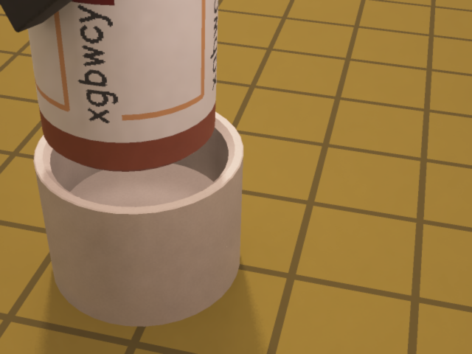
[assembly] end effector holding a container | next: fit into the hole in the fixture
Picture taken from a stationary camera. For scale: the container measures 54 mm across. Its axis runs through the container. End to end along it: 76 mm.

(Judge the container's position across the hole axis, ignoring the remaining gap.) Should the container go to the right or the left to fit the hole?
It should go to the right.
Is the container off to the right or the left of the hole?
It's off to the left.
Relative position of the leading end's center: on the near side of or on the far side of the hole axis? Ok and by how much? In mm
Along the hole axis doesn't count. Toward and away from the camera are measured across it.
Far side, 0.9 mm
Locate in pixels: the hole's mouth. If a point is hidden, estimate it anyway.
(140, 147)
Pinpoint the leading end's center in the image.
(130, 126)
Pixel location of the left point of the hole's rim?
(49, 153)
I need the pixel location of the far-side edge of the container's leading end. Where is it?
(127, 87)
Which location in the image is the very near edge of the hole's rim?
(144, 202)
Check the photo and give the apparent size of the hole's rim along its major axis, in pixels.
180 px
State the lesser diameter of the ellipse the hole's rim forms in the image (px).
100 px
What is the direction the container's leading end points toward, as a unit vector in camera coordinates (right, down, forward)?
[-0.04, 0.81, 0.59]
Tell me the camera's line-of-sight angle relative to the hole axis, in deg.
56°
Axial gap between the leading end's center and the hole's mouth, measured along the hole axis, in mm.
7.8 mm
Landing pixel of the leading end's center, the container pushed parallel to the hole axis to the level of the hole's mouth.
(131, 146)
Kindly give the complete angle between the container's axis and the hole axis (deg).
1°
